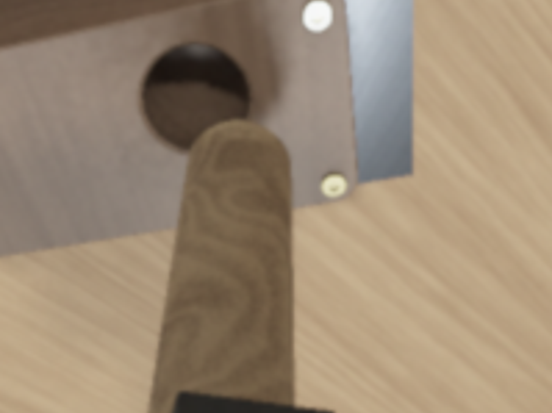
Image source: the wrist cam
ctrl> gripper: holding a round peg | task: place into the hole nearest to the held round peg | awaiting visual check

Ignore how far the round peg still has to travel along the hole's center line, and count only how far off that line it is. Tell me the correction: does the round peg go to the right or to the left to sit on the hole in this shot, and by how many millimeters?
To the left, 9 millimeters
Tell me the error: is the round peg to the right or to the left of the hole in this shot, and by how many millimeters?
To the right, 9 millimeters
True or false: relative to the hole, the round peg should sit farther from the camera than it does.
False
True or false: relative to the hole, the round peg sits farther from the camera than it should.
True
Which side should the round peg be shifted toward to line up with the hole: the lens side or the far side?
the lens side
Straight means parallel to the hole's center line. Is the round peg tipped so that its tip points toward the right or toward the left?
Its tip points toward the right.
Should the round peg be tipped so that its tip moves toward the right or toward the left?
Its tip should move toward the left.
